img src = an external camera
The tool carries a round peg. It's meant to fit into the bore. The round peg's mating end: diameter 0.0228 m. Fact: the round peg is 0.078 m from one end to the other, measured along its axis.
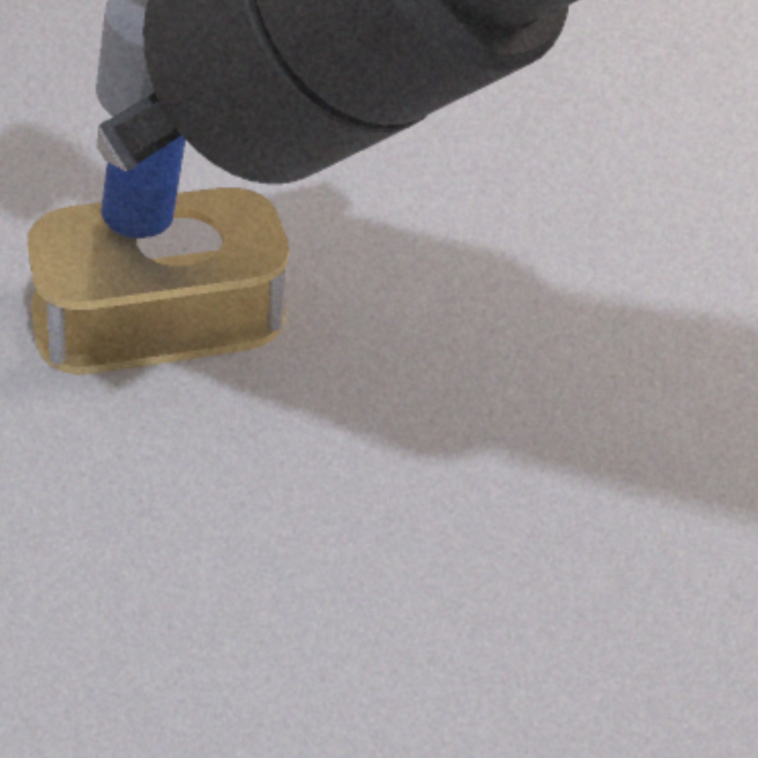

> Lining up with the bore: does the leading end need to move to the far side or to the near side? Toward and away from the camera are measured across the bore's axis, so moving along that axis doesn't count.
Near side
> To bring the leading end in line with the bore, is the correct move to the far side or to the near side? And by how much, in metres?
Near side, 0.0102 m
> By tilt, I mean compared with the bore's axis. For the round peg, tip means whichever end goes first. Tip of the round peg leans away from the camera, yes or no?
Yes
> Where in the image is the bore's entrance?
(179, 237)
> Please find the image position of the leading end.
(137, 212)
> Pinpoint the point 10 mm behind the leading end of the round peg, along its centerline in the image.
(140, 189)
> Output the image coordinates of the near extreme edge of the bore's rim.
(180, 266)
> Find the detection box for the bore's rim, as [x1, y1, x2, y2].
[136, 209, 222, 266]
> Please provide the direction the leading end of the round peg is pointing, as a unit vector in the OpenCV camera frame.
[-0.19, 0.79, 0.58]
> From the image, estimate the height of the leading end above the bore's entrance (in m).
0.0016 m
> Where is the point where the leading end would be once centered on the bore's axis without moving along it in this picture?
(179, 233)
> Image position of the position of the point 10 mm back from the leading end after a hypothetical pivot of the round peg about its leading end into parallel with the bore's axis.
(137, 187)
